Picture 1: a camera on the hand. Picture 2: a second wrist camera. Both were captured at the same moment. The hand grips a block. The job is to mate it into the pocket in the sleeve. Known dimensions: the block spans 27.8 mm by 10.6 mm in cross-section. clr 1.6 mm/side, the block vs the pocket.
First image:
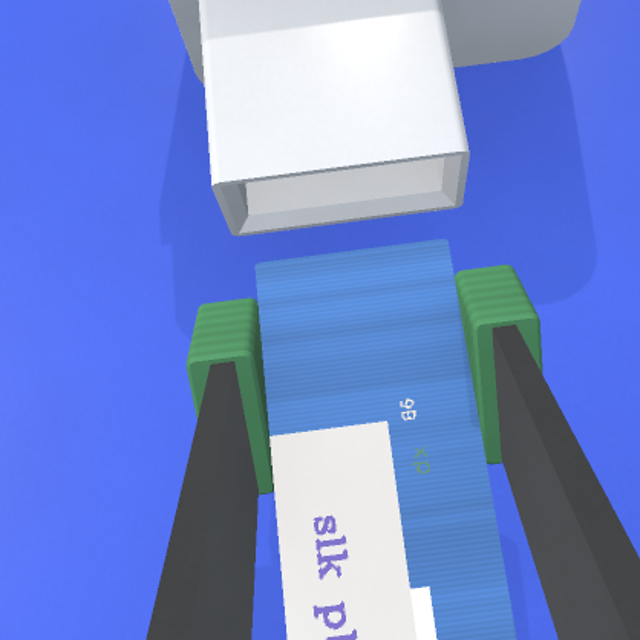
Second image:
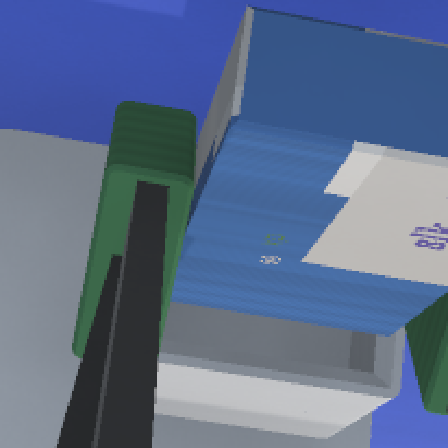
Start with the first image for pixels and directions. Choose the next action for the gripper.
It's lined up and straight, so slide it straight in.
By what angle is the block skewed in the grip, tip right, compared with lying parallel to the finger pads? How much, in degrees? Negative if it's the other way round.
0
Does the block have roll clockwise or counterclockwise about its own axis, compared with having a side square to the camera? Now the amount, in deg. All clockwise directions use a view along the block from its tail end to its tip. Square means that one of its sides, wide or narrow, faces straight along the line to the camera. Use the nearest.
0°
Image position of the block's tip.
[352, 262]
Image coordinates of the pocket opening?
[344, 196]
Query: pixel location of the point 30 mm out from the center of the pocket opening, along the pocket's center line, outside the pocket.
[369, 389]
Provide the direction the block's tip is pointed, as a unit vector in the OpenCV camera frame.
[-0.12, -0.91, 0.39]
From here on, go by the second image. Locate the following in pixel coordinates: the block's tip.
[279, 275]
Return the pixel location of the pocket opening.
[263, 296]
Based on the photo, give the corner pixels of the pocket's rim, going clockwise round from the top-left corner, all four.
[151, 223], [386, 263], [377, 370], [133, 331]
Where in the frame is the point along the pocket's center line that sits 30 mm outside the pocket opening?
[312, 230]
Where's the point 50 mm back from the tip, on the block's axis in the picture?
[389, 127]
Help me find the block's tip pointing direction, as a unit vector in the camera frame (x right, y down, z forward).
[-0.19, 0.40, 0.90]
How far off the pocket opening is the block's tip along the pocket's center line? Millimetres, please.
10.8 mm
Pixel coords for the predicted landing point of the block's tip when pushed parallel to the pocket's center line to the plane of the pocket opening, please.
[263, 296]
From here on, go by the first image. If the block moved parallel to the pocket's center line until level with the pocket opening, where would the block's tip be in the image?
[344, 196]
